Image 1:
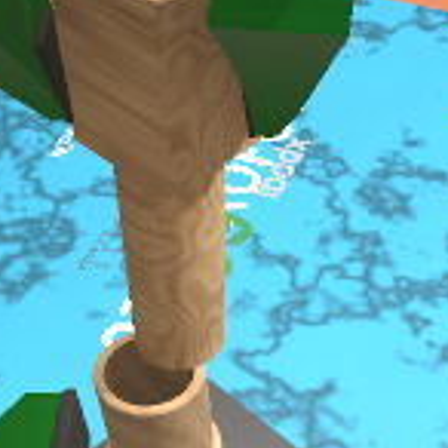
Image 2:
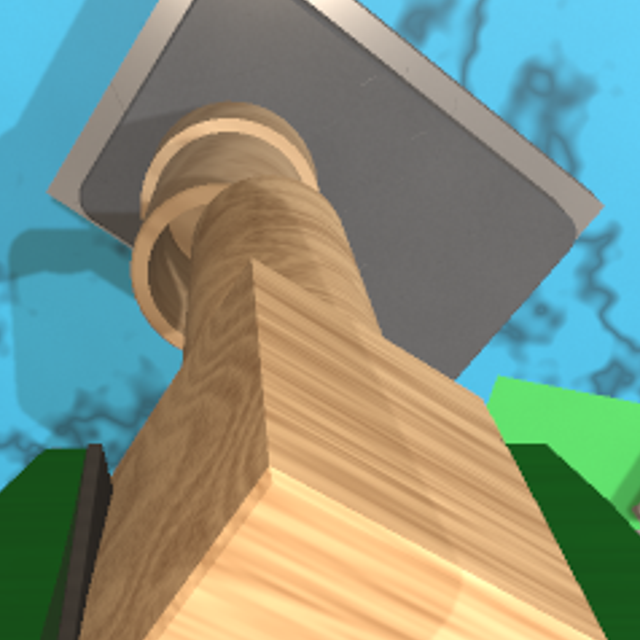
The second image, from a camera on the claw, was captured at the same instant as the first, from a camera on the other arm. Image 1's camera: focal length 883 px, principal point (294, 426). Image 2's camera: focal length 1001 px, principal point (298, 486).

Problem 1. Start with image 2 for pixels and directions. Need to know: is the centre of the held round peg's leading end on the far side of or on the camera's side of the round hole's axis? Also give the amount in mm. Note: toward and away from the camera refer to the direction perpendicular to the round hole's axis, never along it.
camera's side, 6.1 mm
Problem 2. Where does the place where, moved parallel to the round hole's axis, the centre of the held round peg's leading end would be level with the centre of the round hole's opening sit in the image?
(269, 238)
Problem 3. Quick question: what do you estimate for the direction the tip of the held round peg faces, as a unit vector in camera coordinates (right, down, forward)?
[-0.07, -0.51, 0.86]
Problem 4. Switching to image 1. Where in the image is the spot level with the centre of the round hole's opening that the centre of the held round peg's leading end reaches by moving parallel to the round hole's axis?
(182, 354)
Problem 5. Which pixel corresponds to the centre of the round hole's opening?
(149, 369)
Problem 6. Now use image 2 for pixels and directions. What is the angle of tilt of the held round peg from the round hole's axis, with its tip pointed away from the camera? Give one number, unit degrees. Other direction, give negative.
+1.2
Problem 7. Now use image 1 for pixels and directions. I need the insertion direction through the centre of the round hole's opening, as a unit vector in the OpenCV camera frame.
[-0.01, 0.59, 0.81]
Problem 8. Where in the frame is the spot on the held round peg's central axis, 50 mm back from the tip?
(168, 145)
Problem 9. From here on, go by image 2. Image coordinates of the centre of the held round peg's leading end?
(269, 254)
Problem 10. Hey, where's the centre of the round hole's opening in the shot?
(223, 277)
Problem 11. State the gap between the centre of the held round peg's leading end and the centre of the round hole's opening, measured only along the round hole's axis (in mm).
6.6 mm
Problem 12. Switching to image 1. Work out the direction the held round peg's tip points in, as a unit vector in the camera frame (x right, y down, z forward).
[-0.06, 0.60, 0.80]
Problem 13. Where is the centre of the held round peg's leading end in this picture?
(180, 335)
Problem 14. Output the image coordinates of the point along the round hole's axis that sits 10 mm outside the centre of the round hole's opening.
(144, 340)
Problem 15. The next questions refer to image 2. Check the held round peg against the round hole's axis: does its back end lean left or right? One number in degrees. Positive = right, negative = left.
+2.5
